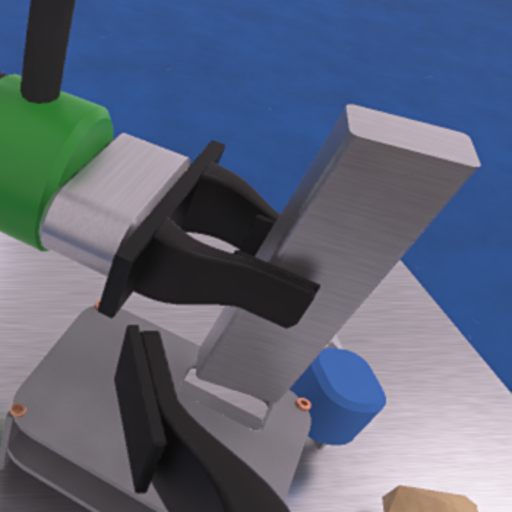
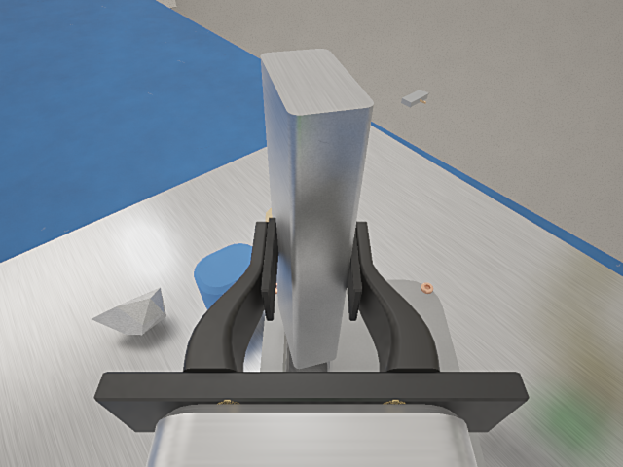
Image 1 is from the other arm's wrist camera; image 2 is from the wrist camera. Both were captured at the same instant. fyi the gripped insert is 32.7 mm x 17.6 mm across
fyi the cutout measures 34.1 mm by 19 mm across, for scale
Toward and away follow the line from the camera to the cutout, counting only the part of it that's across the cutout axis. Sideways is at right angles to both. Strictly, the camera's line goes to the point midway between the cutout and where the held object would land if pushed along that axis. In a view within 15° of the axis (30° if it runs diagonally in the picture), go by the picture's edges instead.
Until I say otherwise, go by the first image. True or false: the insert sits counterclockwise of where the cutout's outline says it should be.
True.

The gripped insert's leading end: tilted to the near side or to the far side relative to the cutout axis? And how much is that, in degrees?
1° to the far side

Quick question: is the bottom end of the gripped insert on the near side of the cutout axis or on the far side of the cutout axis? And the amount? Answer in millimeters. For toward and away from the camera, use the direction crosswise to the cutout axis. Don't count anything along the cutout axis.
0.6 mm to the far side

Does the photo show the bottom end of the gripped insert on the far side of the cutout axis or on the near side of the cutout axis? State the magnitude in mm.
0.6 mm to the far side

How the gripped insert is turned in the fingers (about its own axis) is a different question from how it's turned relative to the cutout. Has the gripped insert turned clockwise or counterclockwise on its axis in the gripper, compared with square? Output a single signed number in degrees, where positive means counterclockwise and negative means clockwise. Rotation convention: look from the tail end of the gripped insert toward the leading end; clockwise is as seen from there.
+16

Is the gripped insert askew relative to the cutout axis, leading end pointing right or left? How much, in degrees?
3° left

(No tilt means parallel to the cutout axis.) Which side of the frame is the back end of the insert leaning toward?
Right
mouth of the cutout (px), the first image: [225, 395]
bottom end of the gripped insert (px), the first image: [237, 374]
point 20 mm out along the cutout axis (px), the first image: [245, 363]
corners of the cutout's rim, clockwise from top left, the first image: [194, 361], [272, 400], [259, 431], [178, 389]
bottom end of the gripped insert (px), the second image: [306, 328]
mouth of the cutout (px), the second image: [307, 342]
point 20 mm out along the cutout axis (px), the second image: [307, 319]
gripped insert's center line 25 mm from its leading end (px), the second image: [306, 293]
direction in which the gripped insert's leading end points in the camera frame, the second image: [-0.02, 0.71, 0.71]
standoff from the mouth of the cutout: 12.7 mm
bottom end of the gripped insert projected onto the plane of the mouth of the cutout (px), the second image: [306, 342]
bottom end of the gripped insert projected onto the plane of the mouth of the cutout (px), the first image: [225, 394]

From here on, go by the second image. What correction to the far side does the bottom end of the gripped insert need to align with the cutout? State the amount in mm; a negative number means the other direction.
+0.1

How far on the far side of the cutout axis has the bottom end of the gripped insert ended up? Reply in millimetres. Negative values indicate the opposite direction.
-0.1
